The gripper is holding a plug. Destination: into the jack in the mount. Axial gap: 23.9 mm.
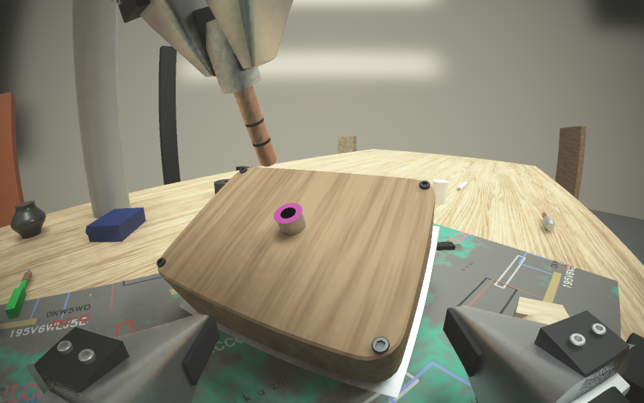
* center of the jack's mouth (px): (288, 213)
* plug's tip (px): (269, 163)
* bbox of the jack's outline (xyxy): [280, 207, 295, 218]
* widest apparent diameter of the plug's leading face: 12 px
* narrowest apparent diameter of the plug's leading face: 6 px
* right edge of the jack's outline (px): (295, 210)
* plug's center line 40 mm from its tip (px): (231, 55)
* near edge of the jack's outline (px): (289, 217)
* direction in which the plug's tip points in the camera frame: [0.19, 0.73, 0.66]
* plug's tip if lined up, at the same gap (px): (269, 163)
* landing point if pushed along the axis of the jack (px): (288, 212)
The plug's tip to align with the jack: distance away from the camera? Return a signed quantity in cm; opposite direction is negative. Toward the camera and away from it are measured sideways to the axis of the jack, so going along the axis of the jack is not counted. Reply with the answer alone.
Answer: -0.04
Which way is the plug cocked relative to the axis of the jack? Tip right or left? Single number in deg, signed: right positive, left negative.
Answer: 0
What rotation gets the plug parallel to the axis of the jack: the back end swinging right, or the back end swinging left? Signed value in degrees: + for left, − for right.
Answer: 0
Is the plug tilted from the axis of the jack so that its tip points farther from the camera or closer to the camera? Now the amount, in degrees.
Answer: farther, 3 deg
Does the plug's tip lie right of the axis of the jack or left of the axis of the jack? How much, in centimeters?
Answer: right, 0.02 cm
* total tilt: 3 deg
